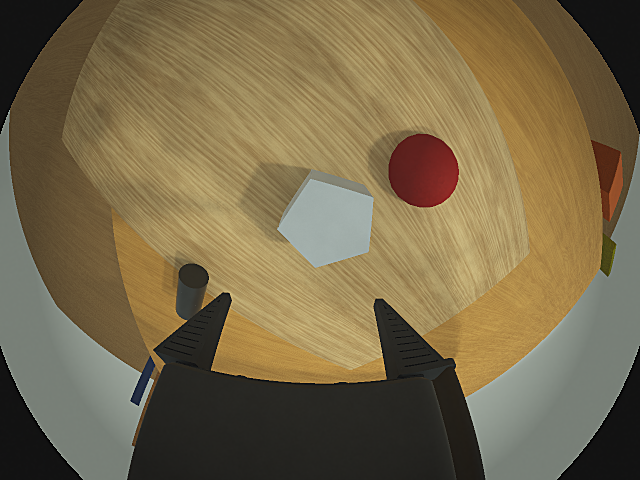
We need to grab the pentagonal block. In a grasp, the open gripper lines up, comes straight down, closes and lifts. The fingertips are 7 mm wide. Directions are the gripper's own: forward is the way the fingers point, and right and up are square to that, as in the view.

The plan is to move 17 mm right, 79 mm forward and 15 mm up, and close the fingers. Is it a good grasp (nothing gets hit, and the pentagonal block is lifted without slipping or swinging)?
Yes

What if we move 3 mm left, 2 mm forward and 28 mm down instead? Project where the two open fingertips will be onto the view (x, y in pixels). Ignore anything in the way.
[237, 322] and [360, 328]

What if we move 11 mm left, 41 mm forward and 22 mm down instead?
[240, 278] and [345, 282]

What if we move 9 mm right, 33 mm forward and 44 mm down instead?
[265, 307] and [365, 309]

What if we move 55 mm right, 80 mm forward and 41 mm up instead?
[325, 187] and [421, 195]

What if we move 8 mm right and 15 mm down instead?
[248, 314] and [381, 318]

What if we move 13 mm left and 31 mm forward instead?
[227, 264] and [346, 269]

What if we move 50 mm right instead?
[316, 302] and [445, 297]
